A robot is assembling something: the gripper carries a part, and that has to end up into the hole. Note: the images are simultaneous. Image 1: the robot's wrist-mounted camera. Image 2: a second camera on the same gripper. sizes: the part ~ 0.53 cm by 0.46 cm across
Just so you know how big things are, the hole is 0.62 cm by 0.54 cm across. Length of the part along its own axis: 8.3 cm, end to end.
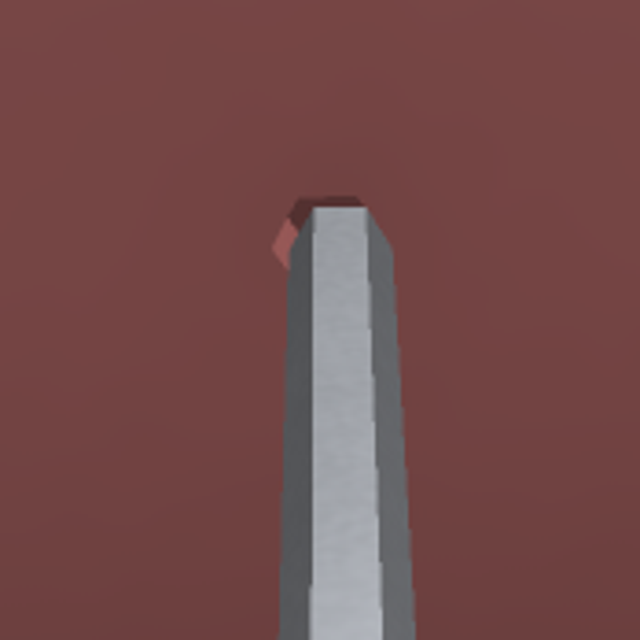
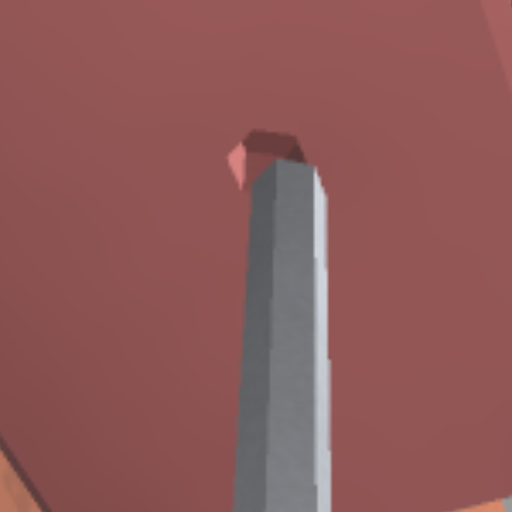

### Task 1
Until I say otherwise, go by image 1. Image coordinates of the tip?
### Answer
(340, 247)

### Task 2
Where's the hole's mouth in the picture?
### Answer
(329, 244)

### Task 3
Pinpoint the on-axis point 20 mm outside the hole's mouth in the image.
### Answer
(331, 434)

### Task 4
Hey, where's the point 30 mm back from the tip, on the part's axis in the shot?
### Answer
(345, 566)

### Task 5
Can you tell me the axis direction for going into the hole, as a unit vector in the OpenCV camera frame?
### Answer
[-0.01, -0.20, 0.98]

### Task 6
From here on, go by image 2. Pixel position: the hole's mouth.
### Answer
(268, 163)

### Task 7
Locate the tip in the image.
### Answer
(288, 187)

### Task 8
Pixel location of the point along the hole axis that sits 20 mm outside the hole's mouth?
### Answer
(261, 315)

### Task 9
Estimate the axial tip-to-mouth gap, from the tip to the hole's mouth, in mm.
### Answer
3.4 mm

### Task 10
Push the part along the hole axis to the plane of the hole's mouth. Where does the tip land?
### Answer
(289, 164)

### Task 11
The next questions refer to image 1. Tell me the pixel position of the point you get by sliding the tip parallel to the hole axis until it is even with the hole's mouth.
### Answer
(339, 218)

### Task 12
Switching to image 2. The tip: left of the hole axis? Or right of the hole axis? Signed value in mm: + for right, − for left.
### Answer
1.5

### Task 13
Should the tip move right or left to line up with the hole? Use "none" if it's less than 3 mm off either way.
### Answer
none

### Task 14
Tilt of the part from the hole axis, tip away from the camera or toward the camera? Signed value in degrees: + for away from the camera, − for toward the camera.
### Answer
0.0

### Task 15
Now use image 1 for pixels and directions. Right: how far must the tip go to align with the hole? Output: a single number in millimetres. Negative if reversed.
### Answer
-0.6

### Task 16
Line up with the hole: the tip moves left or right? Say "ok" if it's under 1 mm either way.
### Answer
ok
